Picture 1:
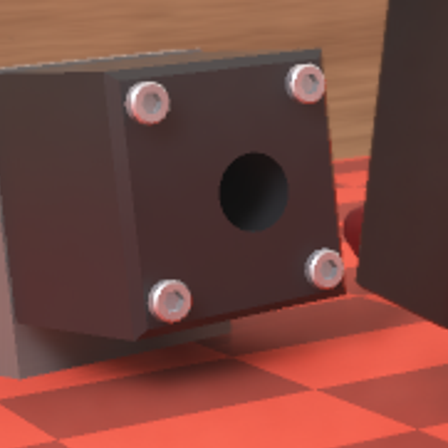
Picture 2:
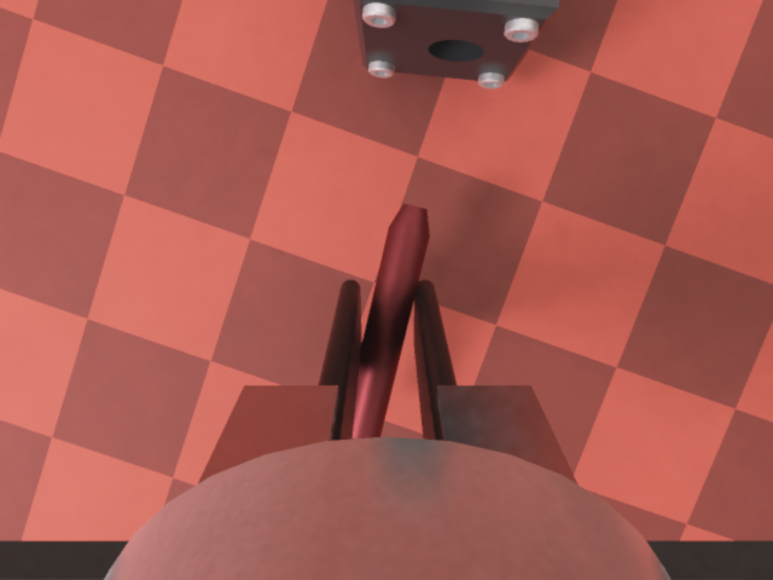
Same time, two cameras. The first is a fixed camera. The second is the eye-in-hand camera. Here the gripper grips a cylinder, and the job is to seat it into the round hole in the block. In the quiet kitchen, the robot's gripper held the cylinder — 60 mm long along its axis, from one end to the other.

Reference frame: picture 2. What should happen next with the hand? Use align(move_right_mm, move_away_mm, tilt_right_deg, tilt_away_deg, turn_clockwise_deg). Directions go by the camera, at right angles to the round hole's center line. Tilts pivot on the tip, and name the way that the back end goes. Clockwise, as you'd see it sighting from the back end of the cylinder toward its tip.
align(5.8, -3.0, 8, -4, 0)
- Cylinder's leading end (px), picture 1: (360, 227)
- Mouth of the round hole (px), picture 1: (254, 192)
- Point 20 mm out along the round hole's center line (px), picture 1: (326, 196)
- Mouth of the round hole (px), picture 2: (455, 51)
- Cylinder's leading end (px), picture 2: (415, 206)
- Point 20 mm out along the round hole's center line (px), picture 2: (446, 138)
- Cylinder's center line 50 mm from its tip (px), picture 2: (370, 395)
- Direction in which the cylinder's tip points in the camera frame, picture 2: [0.23, -0.96, -0.16]
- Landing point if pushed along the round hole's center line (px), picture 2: (431, 54)
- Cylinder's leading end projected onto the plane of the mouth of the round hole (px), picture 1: (226, 217)
